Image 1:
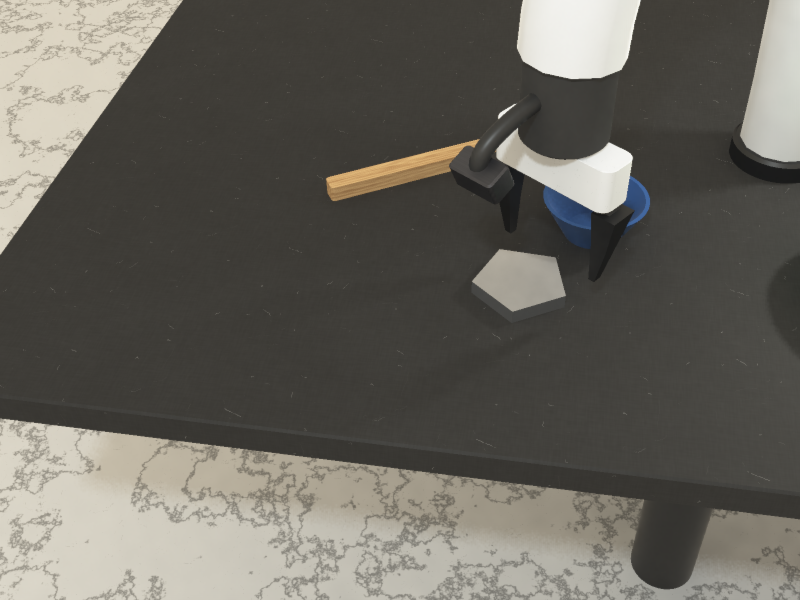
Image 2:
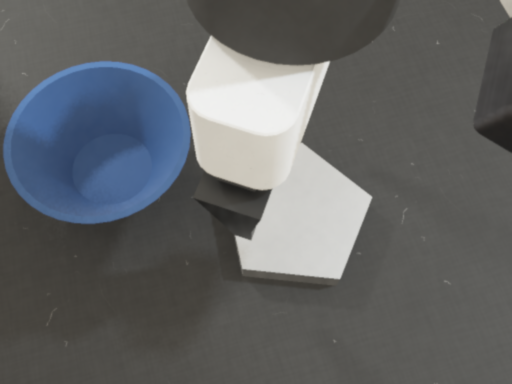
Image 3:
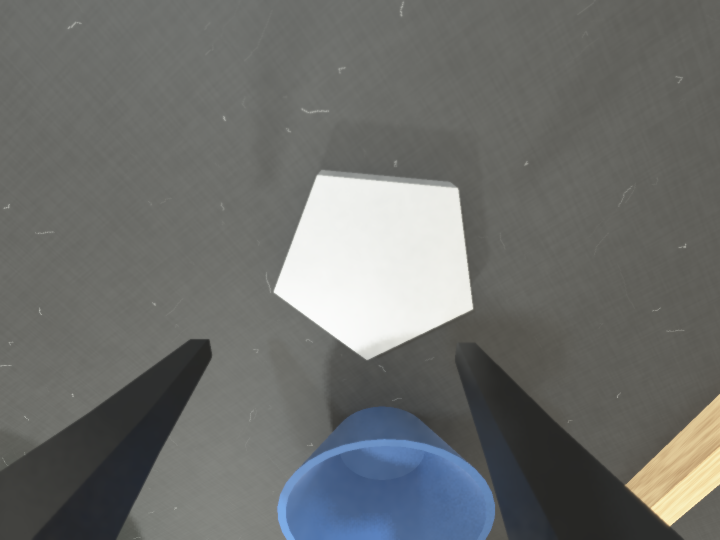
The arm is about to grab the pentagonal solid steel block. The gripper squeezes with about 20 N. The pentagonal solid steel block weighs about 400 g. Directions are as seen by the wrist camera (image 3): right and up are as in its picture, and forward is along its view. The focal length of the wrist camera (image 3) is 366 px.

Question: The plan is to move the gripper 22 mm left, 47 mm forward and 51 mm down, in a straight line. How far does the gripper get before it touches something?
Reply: About 40 mm

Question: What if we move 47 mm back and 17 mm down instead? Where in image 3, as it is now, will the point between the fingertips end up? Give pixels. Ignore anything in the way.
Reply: [316, 477]
